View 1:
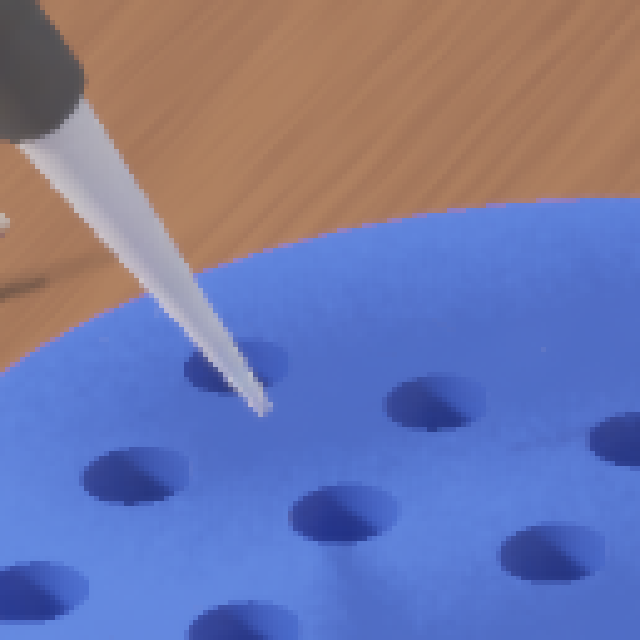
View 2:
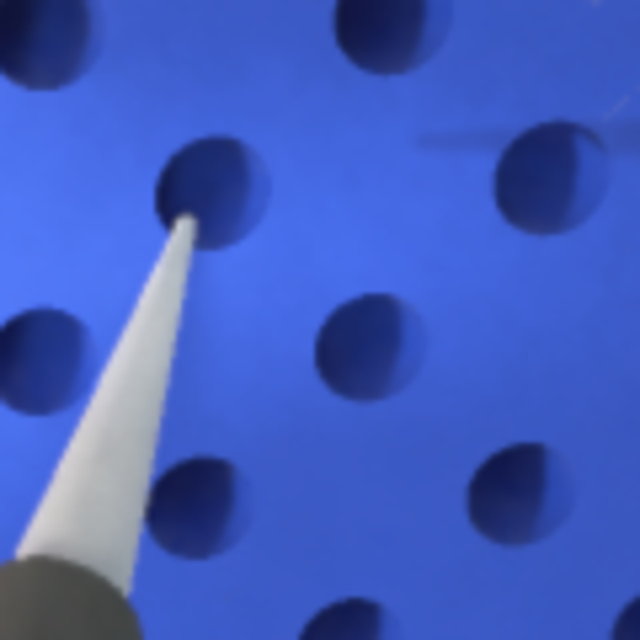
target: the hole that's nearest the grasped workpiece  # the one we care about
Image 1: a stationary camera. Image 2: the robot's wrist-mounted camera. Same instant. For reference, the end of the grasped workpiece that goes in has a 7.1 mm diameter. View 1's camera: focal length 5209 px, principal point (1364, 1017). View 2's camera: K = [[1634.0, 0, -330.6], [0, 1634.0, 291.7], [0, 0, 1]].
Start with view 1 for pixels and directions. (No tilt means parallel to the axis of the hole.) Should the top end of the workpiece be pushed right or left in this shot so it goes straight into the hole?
Right.
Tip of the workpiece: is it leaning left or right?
Right.
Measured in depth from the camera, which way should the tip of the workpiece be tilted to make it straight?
Toward the camera
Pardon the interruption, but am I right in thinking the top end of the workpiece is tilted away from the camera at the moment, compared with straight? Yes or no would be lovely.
No
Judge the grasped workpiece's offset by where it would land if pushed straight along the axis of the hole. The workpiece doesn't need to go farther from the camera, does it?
Yes, it does.
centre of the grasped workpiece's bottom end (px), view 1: (263, 407)
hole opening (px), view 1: (344, 513)
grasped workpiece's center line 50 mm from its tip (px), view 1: (21, 81)
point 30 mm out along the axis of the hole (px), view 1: (312, 225)
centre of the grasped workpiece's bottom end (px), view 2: (186, 224)
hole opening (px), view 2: (212, 193)
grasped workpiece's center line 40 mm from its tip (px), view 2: (85, 533)
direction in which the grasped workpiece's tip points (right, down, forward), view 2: [0.40, -0.50, 0.77]
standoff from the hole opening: 12.9 mm
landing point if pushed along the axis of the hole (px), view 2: (141, 192)
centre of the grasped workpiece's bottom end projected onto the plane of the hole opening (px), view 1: (277, 528)
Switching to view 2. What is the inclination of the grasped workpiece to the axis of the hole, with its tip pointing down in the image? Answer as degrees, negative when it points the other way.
-17
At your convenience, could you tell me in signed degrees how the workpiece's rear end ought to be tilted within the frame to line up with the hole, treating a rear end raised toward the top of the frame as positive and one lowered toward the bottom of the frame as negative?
+17°
